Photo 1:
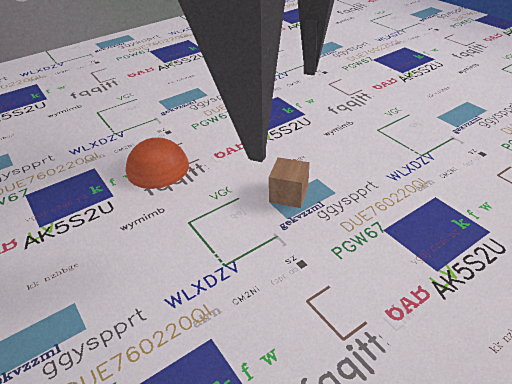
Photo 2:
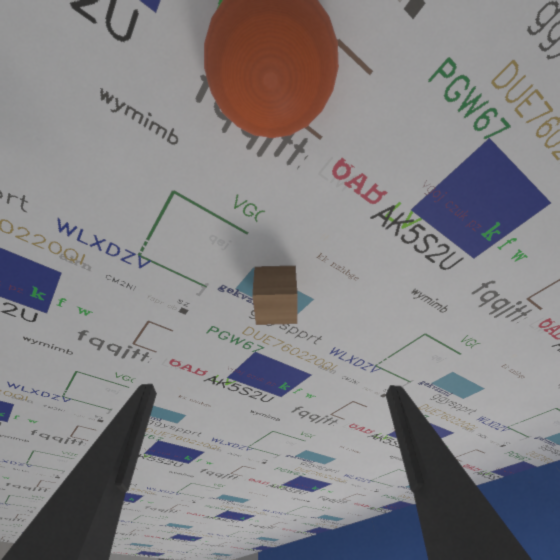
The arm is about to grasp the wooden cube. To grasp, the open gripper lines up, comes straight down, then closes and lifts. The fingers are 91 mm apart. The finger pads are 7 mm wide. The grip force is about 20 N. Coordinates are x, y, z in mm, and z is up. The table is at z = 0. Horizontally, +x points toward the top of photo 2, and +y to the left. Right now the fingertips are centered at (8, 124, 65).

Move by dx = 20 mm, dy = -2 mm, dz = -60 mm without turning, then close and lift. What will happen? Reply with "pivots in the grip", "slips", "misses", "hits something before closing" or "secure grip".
misses

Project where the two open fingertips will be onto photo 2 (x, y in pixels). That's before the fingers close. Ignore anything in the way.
(182, 253) and (369, 255)

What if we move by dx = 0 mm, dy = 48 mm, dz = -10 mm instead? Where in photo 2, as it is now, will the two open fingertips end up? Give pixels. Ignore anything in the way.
(44, 367) and (266, 368)

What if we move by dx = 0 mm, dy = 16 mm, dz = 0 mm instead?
(115, 387) and (347, 388)

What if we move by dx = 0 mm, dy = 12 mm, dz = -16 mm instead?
(137, 354) and (350, 355)

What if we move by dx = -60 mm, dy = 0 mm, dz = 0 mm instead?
(184, 450) and (361, 450)

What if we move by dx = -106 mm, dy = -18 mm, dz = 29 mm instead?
(224, 541) and (392, 540)

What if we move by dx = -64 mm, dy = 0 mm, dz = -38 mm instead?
(198, 386) and (349, 387)

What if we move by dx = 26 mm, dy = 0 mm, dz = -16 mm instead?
(150, 311) and (391, 314)

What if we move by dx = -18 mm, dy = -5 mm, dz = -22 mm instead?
(188, 365) and (378, 367)
